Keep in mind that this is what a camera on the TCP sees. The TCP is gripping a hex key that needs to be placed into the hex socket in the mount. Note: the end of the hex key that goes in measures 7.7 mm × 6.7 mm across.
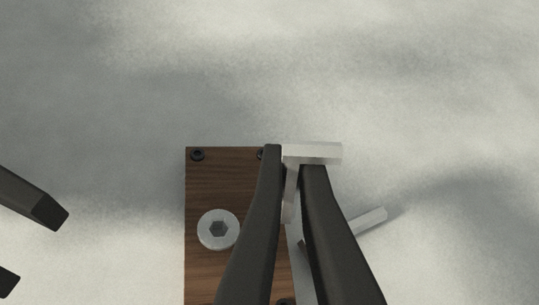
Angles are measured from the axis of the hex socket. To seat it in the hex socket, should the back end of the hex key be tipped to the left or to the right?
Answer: right

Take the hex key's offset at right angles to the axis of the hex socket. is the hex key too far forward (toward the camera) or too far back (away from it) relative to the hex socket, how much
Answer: too far back, 10.4 mm

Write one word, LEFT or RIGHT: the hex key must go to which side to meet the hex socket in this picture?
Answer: LEFT

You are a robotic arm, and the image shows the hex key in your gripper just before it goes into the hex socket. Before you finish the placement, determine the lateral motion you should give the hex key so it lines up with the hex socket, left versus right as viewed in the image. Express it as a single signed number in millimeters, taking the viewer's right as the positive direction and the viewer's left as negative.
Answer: -25.4 mm

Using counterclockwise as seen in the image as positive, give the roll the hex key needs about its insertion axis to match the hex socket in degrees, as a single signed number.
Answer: 9

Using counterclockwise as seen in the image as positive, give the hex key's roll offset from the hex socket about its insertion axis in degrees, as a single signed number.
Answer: -9

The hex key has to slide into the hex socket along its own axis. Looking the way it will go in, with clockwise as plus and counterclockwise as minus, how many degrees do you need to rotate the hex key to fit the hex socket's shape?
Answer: -9°
